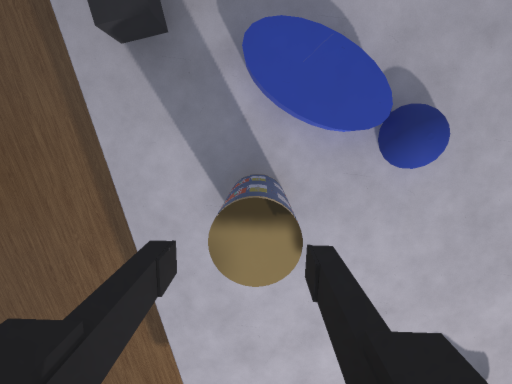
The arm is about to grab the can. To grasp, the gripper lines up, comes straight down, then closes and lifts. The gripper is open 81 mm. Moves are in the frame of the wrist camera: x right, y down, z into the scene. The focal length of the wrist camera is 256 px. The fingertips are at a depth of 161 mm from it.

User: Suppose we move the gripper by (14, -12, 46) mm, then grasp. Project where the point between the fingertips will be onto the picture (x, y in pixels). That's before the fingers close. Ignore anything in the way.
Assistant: (261, 228)

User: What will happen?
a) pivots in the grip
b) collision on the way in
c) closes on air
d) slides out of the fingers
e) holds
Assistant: e

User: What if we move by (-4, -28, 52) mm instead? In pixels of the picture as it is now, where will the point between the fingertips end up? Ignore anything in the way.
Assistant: (239, 209)

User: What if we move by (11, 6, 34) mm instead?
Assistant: (257, 254)

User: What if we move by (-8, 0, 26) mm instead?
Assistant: (232, 249)

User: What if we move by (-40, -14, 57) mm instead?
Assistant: (197, 224)

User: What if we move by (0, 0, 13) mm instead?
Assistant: (242, 253)

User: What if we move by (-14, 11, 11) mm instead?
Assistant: (220, 270)

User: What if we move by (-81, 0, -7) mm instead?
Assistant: (106, 261)

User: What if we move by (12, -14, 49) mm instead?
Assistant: (258, 225)
